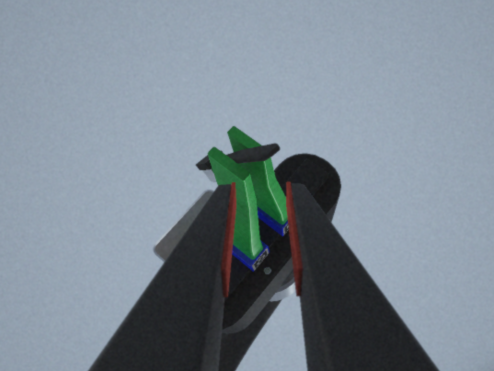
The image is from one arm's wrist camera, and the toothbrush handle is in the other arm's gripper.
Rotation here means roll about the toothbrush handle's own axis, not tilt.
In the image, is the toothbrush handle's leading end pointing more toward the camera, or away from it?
toward
